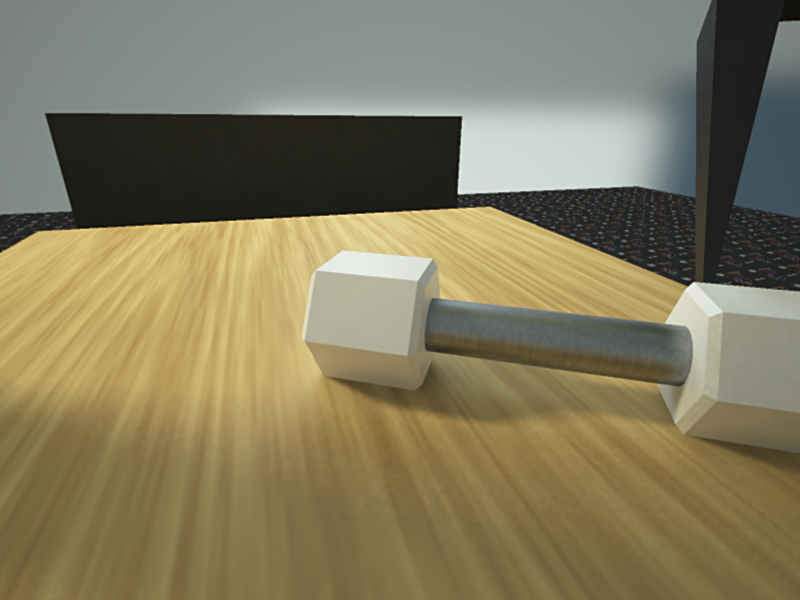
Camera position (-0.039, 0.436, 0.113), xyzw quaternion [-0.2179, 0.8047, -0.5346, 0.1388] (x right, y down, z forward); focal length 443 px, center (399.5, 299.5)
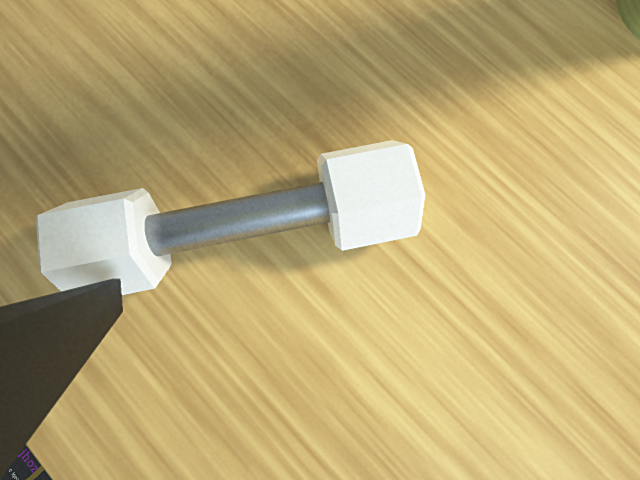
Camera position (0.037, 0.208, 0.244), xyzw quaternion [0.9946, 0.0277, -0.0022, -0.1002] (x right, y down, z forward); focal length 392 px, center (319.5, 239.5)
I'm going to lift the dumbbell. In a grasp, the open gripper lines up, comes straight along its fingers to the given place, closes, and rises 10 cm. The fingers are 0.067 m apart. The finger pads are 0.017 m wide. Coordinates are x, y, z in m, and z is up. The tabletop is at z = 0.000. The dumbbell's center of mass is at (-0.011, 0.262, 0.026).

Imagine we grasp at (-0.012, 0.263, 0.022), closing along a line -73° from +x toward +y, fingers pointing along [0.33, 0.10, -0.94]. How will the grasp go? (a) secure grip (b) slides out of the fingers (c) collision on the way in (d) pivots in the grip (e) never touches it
a
